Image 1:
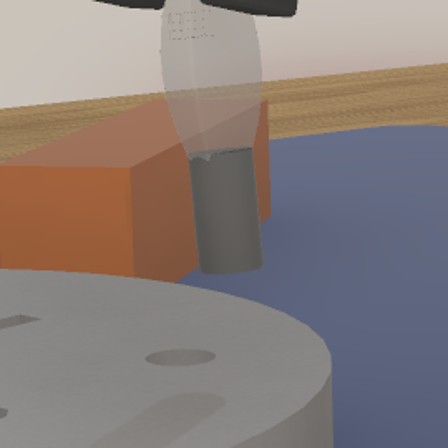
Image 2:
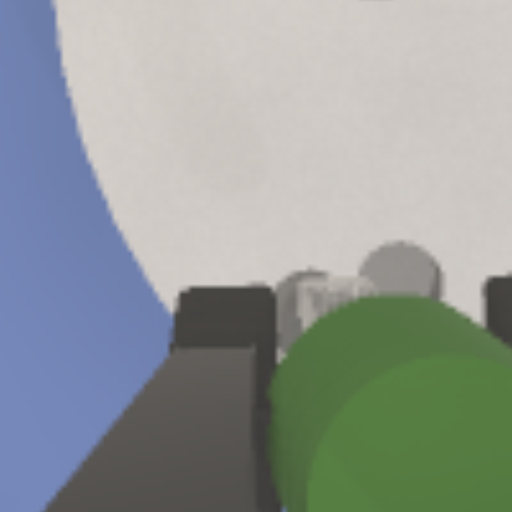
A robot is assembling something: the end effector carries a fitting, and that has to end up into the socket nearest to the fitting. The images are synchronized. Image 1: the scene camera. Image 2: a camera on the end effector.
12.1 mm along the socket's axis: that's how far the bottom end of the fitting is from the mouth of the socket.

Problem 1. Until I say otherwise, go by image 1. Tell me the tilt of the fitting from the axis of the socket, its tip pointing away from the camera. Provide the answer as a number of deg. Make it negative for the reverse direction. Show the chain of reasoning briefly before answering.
If it were straight, the fitting would be seen about 78° from end-on
It's seen about 82° from end-on
Its rear end leans 82 - 78 = 4° away from the camera, so its tip points toward the camera
=> -4
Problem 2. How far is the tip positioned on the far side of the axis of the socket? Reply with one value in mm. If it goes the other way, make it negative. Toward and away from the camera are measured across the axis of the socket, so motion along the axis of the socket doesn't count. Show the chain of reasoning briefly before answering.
Tip at [231, 269], socket at [180, 357]
Gap along the axis ≈ 12.1 mm
Pushed straight in, it lands at [234, 368]
Its miss has a component of 13.1 px toward the camera
Scale that way ≈ 2.02 px/mm
Offset = 13.1 / 2.02 = 6.5 mm
=> -6.5
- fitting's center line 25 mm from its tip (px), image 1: [211, 61]
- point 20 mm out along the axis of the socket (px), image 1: [174, 197]
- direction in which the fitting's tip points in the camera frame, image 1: [0.10, 0.99, 0.06]
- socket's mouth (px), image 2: [400, 286]
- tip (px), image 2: [308, 312]
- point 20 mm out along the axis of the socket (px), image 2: [414, 315]
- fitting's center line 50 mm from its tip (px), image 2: [391, 423]
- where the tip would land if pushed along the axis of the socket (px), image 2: [307, 294]
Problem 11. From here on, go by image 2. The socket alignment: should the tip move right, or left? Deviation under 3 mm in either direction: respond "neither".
right
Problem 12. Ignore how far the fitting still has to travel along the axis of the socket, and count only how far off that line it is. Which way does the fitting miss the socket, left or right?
left
